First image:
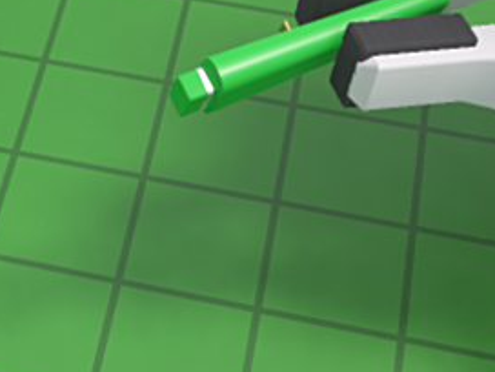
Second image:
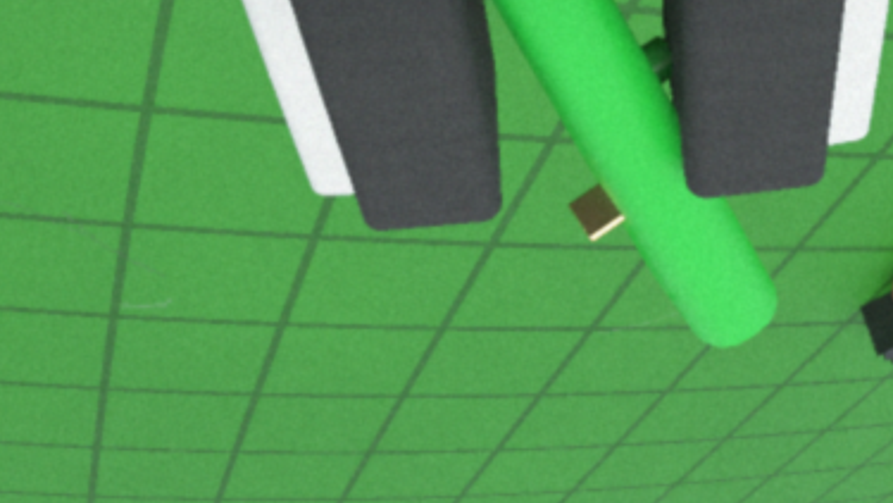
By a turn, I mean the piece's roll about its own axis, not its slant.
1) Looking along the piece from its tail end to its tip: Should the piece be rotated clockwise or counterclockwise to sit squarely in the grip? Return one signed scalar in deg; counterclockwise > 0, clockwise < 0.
-25

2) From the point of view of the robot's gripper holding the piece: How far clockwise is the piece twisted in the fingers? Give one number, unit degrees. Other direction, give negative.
-25

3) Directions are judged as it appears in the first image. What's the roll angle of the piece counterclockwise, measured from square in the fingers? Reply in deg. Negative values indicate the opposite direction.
-25

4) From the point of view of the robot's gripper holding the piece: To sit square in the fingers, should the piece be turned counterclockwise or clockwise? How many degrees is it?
25° clockwise
